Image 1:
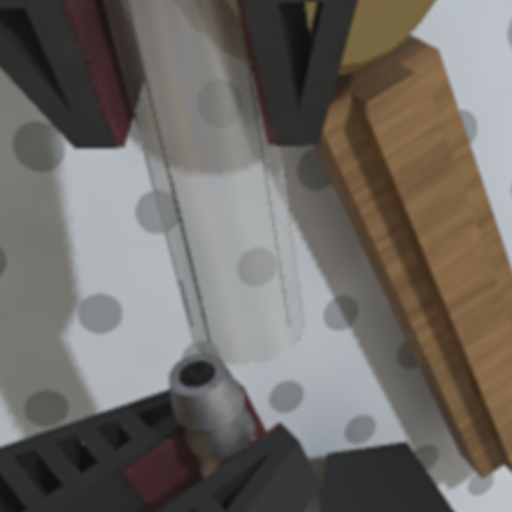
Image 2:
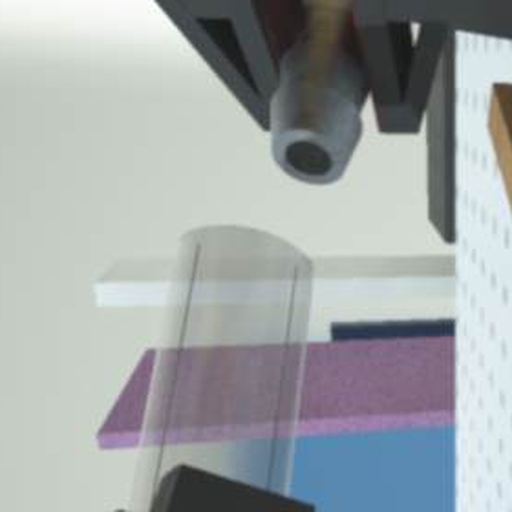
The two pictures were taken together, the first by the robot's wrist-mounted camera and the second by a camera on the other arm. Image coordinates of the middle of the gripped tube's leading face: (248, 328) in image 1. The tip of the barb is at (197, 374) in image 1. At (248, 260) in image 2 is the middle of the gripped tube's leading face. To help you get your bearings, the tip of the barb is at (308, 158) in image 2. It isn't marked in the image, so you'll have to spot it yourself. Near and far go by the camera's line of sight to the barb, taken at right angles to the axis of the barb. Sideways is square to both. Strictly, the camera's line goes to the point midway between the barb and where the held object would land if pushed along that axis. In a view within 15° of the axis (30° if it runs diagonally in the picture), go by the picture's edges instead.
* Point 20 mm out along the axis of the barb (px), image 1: (154, 268)
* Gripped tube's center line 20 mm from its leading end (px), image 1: (222, 198)
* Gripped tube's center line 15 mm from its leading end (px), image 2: (230, 373)
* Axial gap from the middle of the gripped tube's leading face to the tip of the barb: 9.9 mm
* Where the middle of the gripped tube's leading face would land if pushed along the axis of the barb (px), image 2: (263, 198)
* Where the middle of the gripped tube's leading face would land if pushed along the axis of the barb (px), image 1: (264, 378)
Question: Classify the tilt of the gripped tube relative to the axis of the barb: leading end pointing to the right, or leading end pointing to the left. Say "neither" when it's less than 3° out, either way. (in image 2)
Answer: Left
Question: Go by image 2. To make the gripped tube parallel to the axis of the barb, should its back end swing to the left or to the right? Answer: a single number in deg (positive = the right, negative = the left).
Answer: -3.9
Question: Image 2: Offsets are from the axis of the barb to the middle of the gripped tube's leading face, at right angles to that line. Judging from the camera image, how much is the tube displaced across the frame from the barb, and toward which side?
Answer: 4.0 mm toward the left
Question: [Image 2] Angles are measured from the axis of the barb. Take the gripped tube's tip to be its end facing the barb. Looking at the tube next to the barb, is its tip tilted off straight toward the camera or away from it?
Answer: Its tip is tilted off toward the camera.
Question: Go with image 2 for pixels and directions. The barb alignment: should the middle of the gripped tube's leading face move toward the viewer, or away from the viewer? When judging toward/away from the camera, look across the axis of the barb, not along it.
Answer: Toward
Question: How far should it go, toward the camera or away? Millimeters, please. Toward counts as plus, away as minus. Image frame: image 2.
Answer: +9.5 mm
